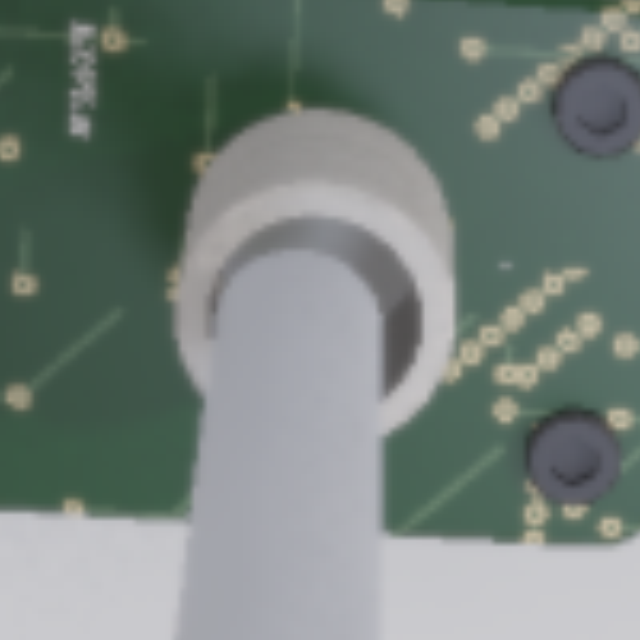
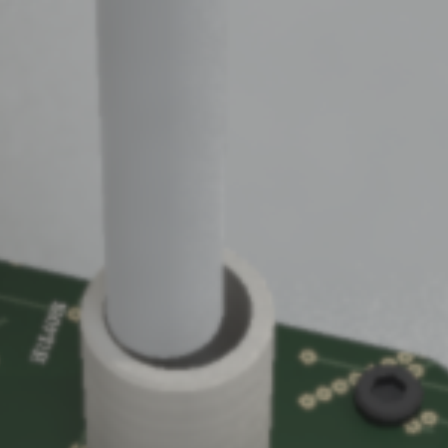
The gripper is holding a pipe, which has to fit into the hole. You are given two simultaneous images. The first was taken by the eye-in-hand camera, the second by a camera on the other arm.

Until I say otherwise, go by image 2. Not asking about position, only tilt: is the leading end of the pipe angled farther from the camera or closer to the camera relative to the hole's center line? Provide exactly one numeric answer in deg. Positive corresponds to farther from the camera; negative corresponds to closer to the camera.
0
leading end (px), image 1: (298, 329)
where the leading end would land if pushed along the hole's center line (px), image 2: (164, 312)
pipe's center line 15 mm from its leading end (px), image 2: (163, 170)
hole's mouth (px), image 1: (315, 320)
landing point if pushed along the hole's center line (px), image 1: (298, 329)
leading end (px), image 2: (164, 311)
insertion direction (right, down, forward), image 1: [-0.11, -0.35, 0.93]
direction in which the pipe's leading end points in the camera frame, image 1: [-0.11, -0.35, 0.93]
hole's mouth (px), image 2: (177, 310)
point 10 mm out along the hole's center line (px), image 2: (177, 218)
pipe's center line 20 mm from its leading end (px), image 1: (290, 449)
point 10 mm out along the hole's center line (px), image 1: (312, 377)
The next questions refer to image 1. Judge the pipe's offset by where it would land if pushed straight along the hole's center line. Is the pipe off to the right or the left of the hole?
It's off to the left.
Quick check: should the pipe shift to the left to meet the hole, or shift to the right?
It should shift to the right.
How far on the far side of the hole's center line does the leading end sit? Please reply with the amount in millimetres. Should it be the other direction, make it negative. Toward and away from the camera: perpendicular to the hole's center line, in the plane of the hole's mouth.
0
